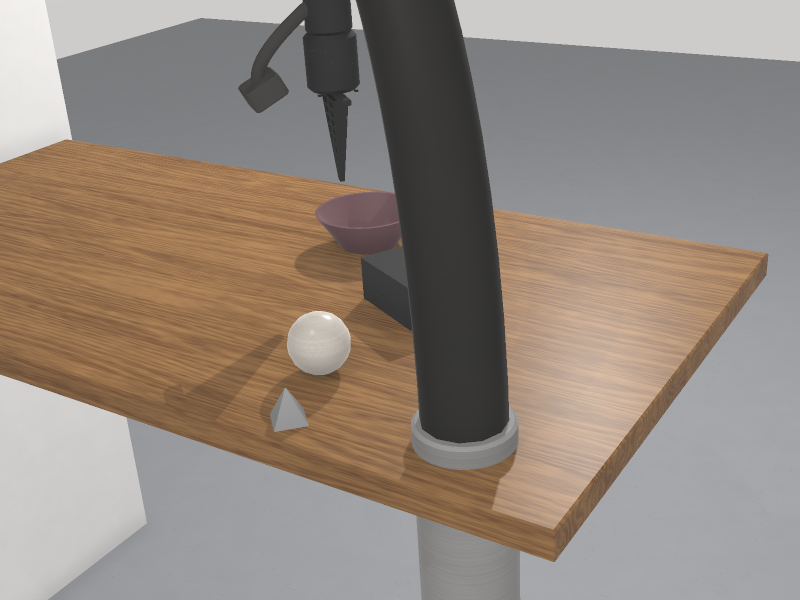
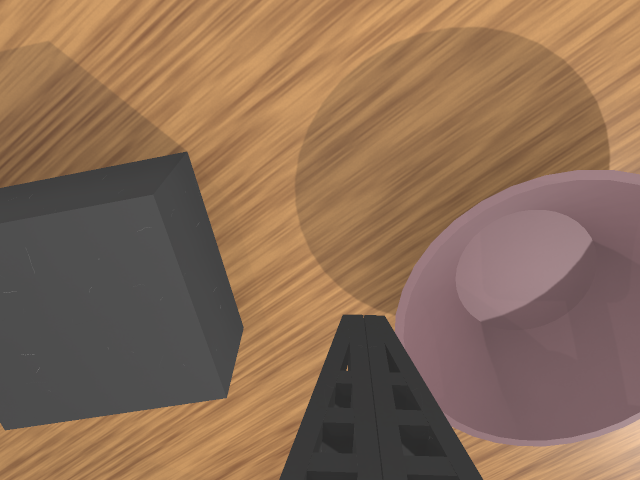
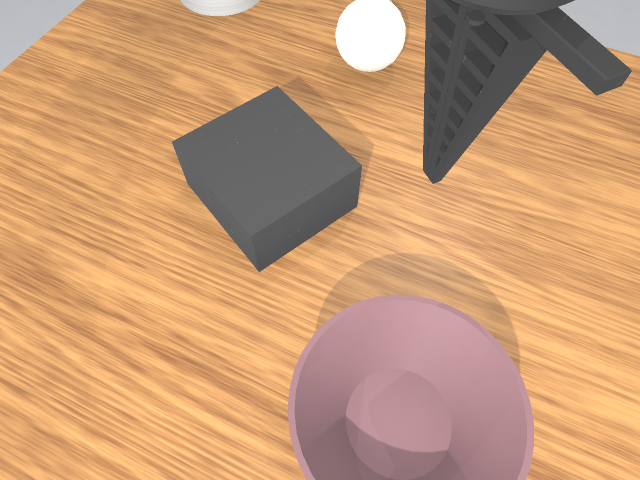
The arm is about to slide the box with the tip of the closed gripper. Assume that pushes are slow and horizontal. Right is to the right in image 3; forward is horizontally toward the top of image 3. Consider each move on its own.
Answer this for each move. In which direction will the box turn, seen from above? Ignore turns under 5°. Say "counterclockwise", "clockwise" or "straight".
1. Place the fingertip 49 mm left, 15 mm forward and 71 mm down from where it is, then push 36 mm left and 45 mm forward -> straight
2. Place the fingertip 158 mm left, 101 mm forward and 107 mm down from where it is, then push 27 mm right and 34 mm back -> counterclockwise
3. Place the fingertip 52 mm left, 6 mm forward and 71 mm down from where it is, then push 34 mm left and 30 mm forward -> clockwise
